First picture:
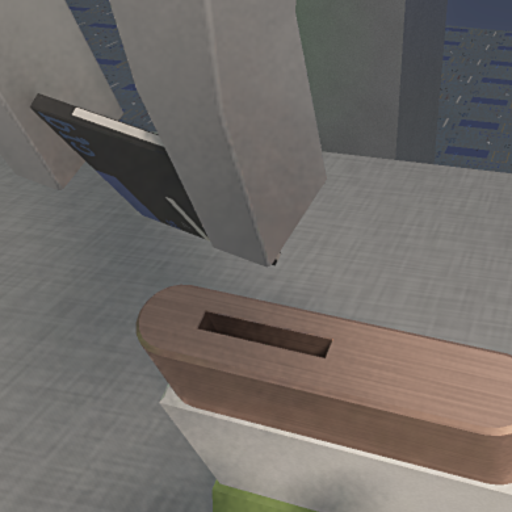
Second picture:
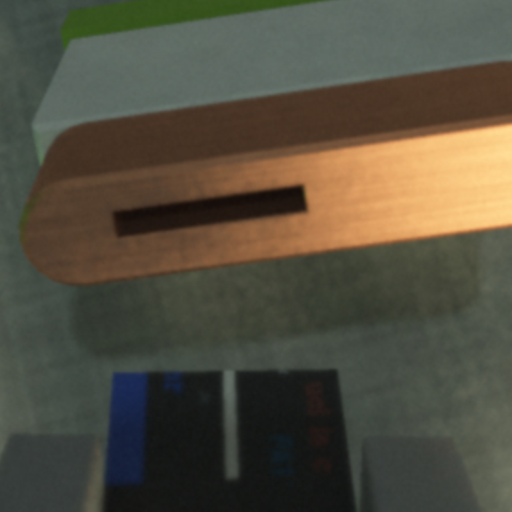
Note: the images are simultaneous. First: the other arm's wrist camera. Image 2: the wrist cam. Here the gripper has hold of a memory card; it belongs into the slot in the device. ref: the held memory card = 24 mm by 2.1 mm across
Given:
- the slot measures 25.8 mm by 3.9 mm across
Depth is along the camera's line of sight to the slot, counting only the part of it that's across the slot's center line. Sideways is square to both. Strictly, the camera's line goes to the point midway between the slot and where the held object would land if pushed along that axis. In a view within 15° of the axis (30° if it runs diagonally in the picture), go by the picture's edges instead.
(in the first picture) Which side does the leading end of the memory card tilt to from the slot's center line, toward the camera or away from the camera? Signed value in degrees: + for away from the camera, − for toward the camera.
9.4

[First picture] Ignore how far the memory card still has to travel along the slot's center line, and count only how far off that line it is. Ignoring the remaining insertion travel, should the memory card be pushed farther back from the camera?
Yes.

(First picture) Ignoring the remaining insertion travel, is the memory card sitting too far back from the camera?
No.

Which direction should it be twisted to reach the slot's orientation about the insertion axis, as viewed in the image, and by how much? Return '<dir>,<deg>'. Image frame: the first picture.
counterclockwise,9.0

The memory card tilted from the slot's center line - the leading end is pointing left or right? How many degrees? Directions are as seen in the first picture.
right, 9.0 degrees

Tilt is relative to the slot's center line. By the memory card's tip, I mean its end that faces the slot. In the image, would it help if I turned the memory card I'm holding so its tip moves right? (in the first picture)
No
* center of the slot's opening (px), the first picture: (263, 333)
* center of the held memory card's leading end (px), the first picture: (210, 234)
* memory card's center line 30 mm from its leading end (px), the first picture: (118, 134)
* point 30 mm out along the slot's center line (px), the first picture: (218, 237)
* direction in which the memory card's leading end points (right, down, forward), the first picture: [0.23, 0.31, 0.92]
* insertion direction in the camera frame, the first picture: [0.15, 0.51, 0.85]
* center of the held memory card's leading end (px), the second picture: (225, 376)
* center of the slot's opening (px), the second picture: (209, 212)
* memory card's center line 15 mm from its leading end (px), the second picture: (228, 487)
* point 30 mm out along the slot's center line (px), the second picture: (202, 322)
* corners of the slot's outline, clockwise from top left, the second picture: (112, 212), (303, 185), (307, 212), (117, 238)
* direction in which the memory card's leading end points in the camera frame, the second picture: [-0.01, -0.52, 0.86]
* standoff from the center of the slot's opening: 36.1 mm
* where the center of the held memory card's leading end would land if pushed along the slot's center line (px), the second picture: (228, 233)
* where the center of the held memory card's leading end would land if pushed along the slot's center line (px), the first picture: (266, 351)

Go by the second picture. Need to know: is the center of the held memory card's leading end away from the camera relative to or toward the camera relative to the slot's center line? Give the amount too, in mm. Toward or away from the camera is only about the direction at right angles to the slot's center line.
away, 3.0 mm

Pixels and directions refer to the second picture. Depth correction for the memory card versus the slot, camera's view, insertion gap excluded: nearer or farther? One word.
nearer
